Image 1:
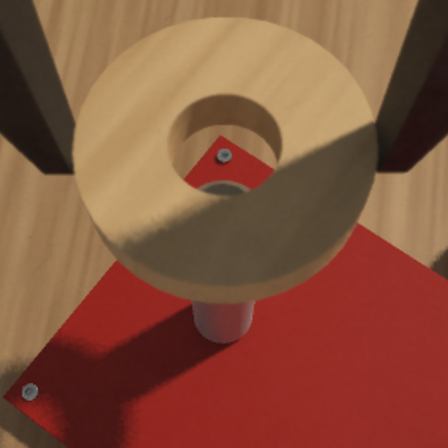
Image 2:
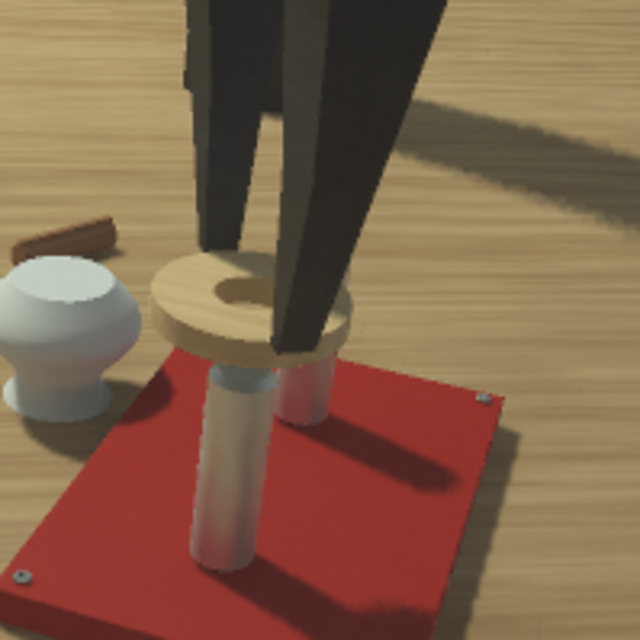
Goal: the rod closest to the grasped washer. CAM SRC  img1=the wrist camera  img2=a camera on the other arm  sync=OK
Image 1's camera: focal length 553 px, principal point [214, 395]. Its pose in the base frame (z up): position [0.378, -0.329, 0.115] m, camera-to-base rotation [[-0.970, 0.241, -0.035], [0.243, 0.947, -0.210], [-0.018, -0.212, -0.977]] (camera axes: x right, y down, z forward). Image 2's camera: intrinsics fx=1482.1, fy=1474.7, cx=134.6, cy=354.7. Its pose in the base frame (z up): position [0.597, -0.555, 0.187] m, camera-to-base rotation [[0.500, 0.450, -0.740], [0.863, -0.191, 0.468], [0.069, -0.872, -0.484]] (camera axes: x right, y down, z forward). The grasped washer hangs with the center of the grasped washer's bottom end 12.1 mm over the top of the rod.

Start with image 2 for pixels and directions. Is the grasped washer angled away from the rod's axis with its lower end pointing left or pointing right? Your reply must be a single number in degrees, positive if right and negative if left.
0
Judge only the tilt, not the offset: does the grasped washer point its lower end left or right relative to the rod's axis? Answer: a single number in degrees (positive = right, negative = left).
0
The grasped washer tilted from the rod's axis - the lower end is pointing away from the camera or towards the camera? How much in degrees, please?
0°
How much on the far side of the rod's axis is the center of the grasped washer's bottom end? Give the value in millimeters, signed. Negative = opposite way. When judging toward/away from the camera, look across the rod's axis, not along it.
0.3
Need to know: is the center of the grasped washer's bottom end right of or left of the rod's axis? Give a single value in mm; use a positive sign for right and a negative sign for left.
-0.2
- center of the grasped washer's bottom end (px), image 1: [224, 171]
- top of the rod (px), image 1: [222, 213]
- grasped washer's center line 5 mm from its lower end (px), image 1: [224, 150]
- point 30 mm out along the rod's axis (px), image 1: [221, 84]
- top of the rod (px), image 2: [244, 368]
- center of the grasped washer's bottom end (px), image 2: [248, 319]
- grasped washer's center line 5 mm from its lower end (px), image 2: [251, 299]
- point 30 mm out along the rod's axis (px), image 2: [258, 246]
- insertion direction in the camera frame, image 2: [-0.07, 0.87, 0.48]
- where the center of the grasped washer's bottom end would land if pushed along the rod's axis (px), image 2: [243, 367]
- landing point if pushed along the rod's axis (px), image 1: [224, 212]
